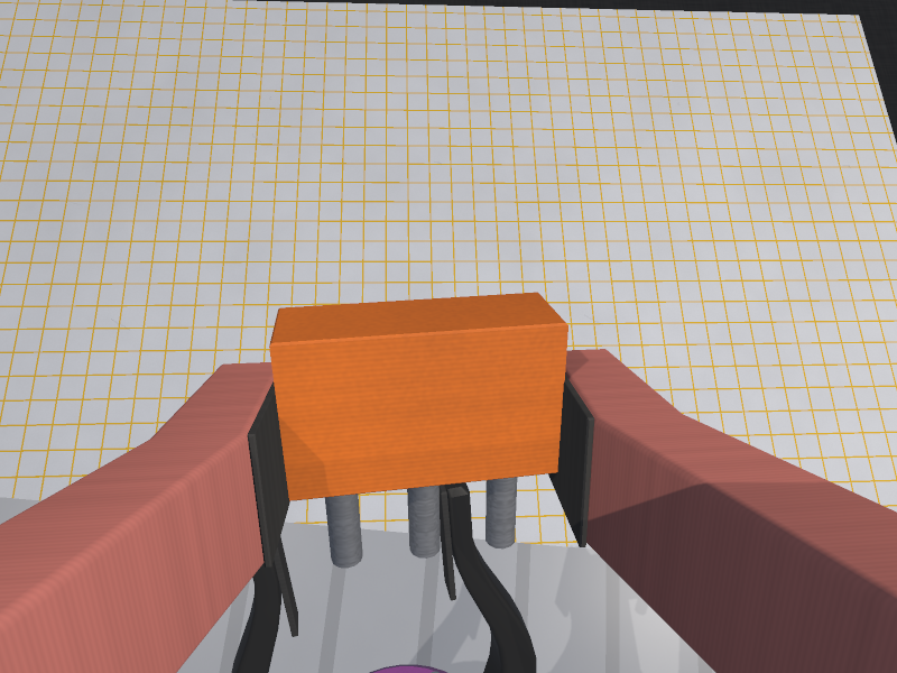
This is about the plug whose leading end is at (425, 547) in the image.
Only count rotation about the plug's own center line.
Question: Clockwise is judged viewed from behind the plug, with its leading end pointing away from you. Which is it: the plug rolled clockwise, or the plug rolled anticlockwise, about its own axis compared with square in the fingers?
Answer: Anticlockwise
